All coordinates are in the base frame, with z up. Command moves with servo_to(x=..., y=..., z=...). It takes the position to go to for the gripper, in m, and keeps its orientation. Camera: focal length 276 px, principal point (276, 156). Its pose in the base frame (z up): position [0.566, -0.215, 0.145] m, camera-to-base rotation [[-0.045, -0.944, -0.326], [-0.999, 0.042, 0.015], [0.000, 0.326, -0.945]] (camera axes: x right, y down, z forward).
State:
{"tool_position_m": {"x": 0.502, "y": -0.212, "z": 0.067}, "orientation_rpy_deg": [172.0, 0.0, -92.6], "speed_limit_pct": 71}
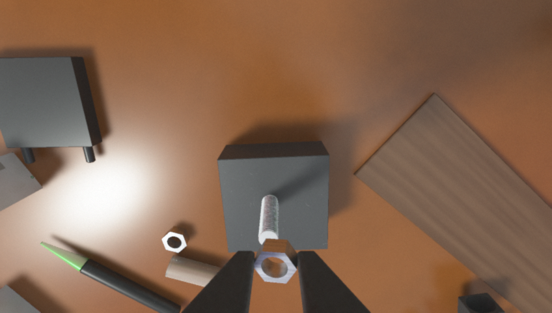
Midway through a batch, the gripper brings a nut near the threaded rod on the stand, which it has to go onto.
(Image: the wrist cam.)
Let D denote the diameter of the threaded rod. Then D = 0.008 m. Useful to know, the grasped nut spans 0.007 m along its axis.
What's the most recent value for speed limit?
71%
